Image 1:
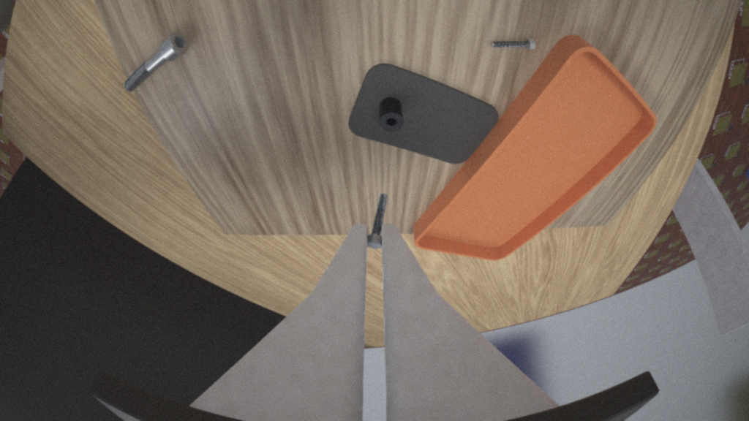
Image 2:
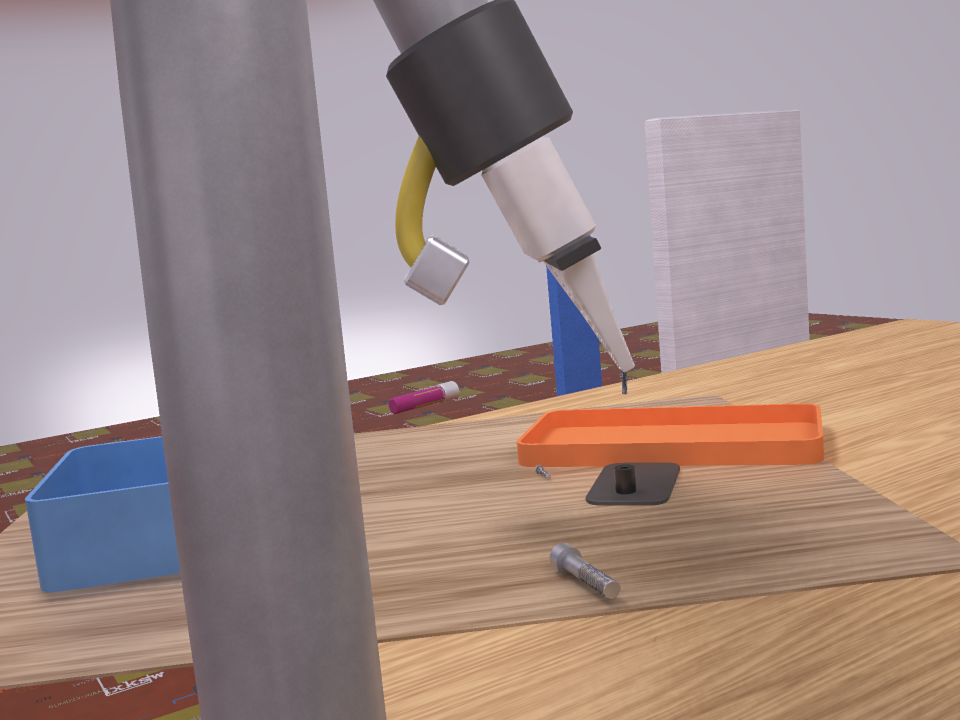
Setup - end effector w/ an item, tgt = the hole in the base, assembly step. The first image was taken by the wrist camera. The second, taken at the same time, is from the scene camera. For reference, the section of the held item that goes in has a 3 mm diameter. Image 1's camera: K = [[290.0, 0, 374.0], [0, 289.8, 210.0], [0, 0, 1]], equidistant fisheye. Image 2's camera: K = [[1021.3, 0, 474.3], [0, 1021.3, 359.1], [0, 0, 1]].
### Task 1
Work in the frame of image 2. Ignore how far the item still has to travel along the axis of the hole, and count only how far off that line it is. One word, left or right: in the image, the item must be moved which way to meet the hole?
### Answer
left
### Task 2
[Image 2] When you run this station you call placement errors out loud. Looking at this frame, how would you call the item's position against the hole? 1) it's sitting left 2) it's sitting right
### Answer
2
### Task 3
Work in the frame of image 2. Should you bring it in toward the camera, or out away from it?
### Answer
Out away from it
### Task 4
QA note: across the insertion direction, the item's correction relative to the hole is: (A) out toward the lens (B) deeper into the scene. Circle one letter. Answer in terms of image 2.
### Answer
B
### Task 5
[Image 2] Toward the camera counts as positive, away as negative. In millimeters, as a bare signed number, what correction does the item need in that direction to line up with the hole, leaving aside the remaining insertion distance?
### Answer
-3.9
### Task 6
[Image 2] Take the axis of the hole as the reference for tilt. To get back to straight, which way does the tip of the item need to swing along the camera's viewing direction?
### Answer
Toward the camera
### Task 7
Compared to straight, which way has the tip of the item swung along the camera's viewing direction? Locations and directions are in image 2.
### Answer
Away from the camera
